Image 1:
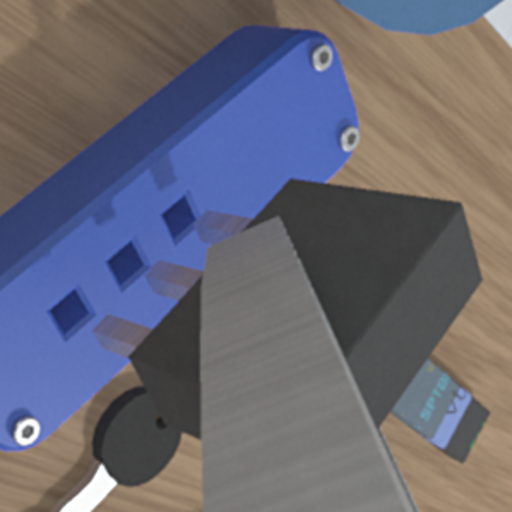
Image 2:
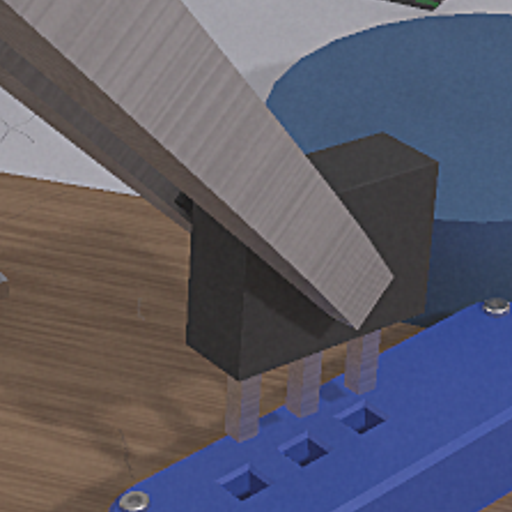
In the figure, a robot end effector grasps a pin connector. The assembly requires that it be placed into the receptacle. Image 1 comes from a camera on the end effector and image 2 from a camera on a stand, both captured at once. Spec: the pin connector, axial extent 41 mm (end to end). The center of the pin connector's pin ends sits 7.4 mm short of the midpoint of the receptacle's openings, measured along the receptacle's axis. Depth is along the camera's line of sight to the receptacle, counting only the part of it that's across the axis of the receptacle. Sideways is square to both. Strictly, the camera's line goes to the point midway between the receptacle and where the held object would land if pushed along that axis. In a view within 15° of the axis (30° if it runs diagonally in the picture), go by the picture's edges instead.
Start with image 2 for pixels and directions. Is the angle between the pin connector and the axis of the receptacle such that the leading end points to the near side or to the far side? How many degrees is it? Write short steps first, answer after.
Leading end at (301, 409)
30 mm back along its center line: (314, 238)
If it were straight, that would be at (292, 245)
The difference has a component of 8.1 px to the far side
At about 3.54 px/mm, that's 8.1 / 3.54 = 2.3 mm
Its rear end leans asin(2.3 / 30) = 4° that way, so its leading end points to the near side
=> near side, 4°

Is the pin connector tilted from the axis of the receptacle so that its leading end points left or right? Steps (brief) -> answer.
Leading end at (301, 409)
30 mm back along its center line: (314, 238)
If it were straight, that would be at (292, 245)
The difference has a component of 22.1 px right
At about 6.65 px/mm, that's 22.1 / 6.65 = 3.3 mm
Its rear end leans asin(3.3 / 30) = 6° that way, so its leading end points left
=> left
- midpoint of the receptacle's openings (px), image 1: (128, 264)
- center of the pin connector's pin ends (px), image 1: (156, 276)
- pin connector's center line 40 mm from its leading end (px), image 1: (394, 341)
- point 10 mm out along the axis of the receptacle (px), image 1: (168, 282)
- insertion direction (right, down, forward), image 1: [-0.55, -0.22, 0.80]
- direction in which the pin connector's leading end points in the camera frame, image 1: [-0.65, -0.14, 0.75]
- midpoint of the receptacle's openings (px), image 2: (305, 448)
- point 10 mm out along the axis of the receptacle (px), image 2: (302, 396)
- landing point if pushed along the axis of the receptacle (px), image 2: (303, 448)
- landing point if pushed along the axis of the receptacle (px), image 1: (127, 263)
